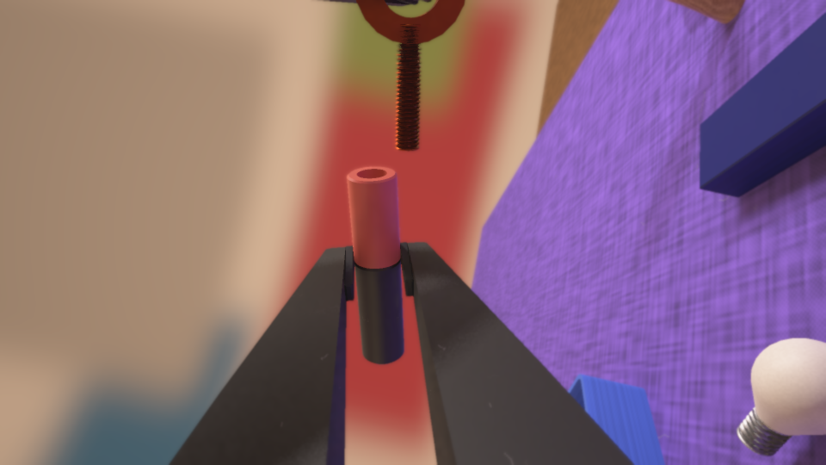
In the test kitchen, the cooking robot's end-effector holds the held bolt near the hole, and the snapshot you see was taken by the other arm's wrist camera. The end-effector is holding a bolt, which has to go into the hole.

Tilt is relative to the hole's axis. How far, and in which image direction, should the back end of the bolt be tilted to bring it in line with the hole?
3° to the left
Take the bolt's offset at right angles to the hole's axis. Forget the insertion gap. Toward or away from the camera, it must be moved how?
Toward the camera
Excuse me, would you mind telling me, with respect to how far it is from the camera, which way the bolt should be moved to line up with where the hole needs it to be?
Nearer the camera
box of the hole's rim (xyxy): [356, 168, 387, 178]
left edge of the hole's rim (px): [356, 174]
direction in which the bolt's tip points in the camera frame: [-0.02, 0.92, 0.40]
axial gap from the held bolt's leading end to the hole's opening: 1.2 mm
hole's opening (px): [371, 173]
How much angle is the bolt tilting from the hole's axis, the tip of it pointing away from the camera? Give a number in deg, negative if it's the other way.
-1
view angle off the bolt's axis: 76 degrees
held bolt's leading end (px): [407, 148]
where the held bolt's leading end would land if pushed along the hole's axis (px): [407, 153]
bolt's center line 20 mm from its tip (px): [409, 60]
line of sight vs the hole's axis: 72 degrees
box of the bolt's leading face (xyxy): [395, 145, 419, 151]
